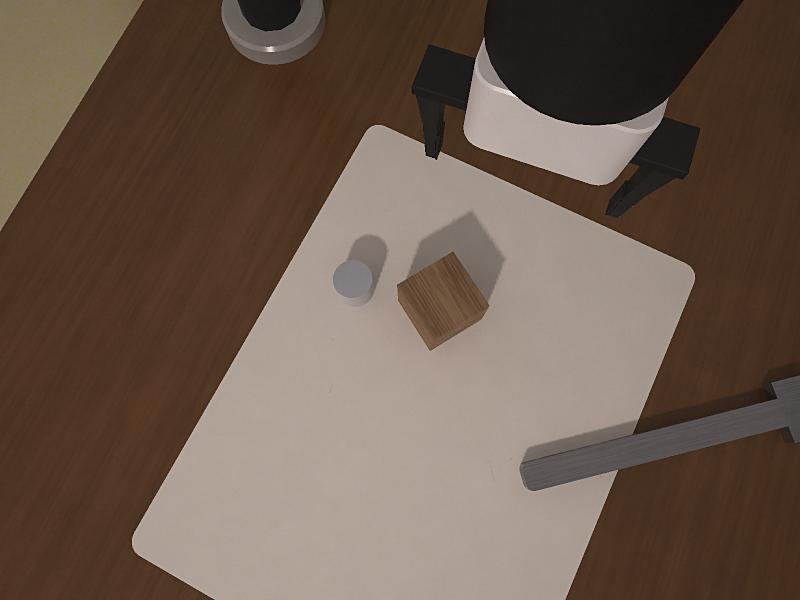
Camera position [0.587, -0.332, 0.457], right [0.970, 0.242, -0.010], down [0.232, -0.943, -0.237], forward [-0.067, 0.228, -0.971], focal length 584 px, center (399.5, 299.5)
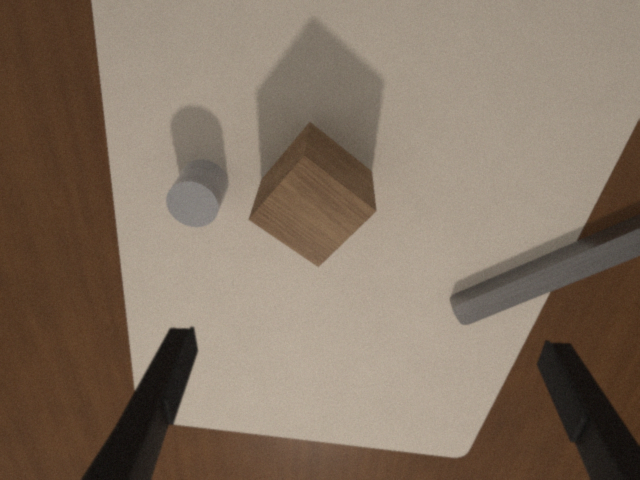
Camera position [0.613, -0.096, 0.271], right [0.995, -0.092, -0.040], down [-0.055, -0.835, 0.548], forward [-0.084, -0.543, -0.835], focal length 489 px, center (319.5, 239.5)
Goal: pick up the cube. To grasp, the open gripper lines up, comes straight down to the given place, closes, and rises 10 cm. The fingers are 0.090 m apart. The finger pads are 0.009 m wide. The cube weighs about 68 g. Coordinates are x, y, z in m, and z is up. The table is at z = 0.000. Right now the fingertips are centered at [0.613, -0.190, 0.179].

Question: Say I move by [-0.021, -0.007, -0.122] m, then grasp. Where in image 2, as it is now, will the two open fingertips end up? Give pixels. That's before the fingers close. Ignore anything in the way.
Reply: [219, 169] and [406, 175]

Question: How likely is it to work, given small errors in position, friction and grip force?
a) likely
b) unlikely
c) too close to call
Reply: b

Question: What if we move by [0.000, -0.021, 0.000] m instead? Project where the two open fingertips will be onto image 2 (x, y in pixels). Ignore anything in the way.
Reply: [213, 390] and [529, 404]

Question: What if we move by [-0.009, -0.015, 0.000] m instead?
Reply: [179, 377] and [500, 390]

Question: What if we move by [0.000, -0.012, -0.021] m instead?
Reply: [222, 318] and [511, 330]

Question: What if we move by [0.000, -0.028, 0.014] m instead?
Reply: [207, 449] and [541, 464]

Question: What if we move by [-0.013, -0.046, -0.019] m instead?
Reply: [204, 396] and [462, 407]

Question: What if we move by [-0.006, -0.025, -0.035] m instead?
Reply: [220, 318] and [477, 328]

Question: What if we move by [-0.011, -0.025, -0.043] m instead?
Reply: [213, 304] and [459, 313]
